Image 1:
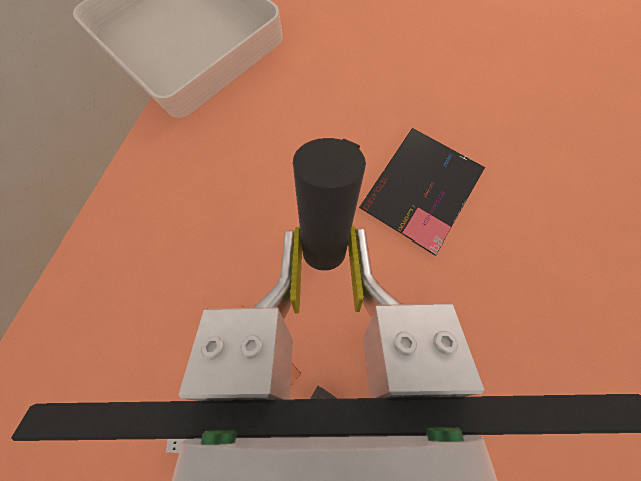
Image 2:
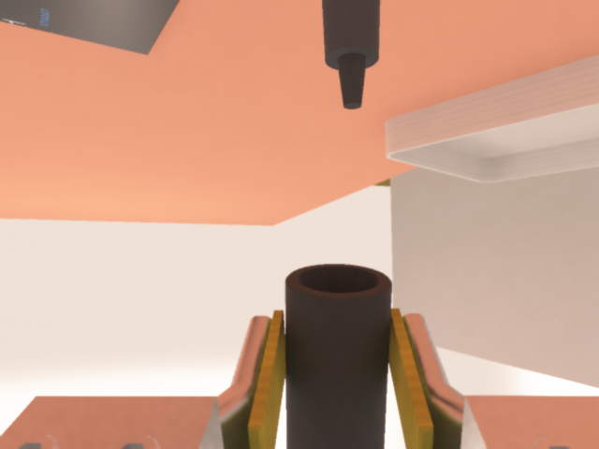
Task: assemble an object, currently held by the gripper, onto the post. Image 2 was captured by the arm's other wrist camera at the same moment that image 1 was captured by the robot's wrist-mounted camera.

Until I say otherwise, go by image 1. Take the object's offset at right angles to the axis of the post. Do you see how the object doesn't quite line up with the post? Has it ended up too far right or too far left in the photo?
It's ended up too far right.

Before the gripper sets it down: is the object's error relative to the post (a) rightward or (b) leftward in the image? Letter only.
a

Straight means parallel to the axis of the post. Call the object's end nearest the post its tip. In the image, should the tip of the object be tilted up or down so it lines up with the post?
up

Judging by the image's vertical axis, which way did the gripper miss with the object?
Down

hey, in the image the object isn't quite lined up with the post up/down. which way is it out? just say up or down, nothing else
down

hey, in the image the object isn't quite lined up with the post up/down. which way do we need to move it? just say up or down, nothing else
up
